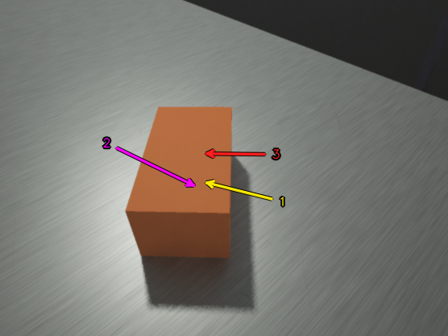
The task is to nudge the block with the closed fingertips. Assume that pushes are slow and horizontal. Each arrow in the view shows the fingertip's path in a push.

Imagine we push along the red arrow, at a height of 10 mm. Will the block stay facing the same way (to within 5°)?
No.
